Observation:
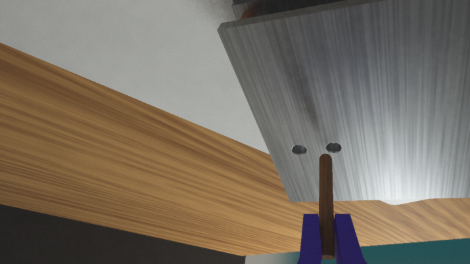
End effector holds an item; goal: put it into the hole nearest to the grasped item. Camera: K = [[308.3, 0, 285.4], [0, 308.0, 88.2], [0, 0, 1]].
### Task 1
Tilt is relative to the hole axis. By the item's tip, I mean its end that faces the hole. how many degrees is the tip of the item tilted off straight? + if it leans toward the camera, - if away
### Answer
+7°
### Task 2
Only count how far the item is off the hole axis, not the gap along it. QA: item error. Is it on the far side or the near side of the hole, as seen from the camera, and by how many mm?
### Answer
Far side, 1.5 mm
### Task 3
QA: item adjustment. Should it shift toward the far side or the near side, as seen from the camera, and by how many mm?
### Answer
Near side, 1.5 mm
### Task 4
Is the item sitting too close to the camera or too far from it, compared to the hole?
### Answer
Too far
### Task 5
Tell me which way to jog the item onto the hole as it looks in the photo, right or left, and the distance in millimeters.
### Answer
Right, 3.5 millimeters
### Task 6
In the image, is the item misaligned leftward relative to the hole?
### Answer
Yes
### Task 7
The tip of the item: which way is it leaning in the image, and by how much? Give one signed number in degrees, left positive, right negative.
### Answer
2°
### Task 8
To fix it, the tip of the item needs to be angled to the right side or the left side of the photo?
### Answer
It needs to be angled to the right side.
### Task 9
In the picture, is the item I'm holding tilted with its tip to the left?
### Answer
Yes
